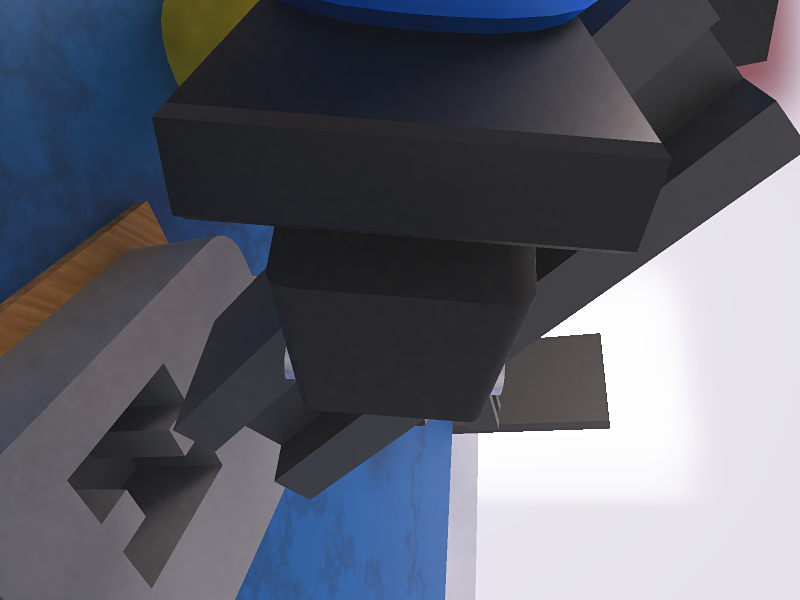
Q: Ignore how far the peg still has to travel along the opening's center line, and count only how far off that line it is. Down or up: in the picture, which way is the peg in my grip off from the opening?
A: up
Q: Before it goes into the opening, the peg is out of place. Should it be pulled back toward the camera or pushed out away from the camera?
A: Pushed out
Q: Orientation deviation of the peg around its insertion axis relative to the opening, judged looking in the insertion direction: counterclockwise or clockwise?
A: counterclockwise
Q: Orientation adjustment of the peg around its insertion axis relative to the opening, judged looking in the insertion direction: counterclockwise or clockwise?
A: clockwise
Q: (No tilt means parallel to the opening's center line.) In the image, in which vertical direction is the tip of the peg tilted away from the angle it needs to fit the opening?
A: Down
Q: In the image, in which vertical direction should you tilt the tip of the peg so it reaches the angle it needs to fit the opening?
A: Up
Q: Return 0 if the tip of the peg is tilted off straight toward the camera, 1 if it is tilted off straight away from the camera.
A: 1
